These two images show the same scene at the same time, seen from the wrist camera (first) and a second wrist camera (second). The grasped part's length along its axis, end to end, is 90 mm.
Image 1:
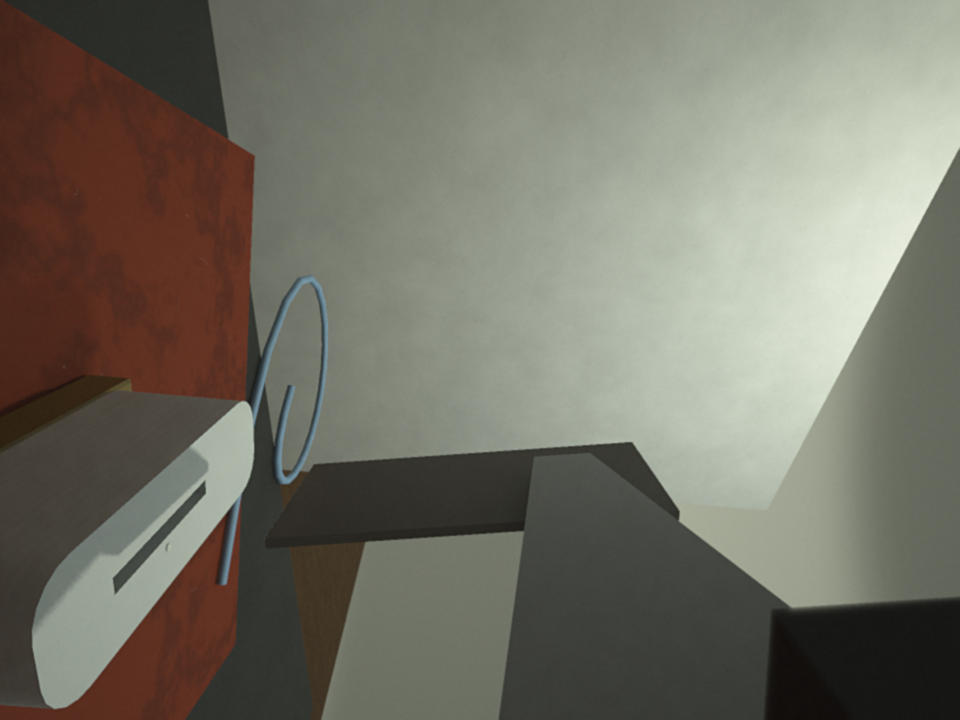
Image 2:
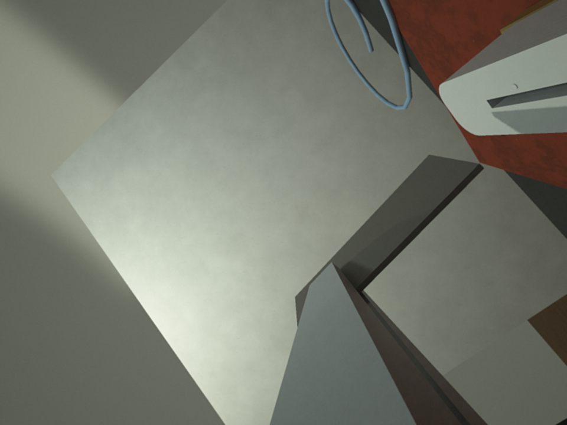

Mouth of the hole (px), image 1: (166, 529)
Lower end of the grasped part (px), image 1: (292, 500)
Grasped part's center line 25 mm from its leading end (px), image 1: (392, 494)
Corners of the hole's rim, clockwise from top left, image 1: (205, 479), (206, 493), (114, 595), (112, 578)
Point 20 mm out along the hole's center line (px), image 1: (251, 536)
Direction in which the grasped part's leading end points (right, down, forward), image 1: [-1.00, 0.07, 0.01]
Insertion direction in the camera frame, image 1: [-1.00, -0.09, -0.02]
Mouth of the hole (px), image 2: (523, 97)
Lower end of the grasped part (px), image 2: (452, 160)
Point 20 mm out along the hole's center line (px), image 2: (472, 136)
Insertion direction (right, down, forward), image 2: [0.76, -0.63, -0.16]
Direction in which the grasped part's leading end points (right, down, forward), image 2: [0.64, -0.74, -0.19]
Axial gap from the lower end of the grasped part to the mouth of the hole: 27.1 mm
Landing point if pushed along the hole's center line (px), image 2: (515, 112)
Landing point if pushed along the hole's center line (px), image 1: (182, 491)
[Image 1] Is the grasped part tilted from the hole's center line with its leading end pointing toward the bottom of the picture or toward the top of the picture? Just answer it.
Down
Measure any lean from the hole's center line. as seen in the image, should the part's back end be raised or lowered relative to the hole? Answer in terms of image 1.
it should be lowered.
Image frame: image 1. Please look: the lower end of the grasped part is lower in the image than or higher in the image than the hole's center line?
Higher
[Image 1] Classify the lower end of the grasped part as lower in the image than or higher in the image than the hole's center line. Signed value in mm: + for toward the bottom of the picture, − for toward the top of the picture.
-9.0
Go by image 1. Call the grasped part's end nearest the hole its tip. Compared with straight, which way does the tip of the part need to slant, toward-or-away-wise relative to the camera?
Toward the camera
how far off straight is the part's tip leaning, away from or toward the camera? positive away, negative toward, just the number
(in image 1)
+5°
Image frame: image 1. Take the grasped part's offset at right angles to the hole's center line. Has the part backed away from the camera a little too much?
Yes
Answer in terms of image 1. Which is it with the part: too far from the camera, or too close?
Too far from the camera, 3.8 mm.
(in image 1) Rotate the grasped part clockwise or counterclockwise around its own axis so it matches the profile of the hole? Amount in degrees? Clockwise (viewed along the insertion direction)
3 deg counterclockwise
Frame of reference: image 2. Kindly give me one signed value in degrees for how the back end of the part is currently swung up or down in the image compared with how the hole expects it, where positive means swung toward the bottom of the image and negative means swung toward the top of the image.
+9°
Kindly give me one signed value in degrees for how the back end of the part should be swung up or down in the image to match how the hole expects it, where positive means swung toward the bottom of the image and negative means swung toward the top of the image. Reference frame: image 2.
-9°
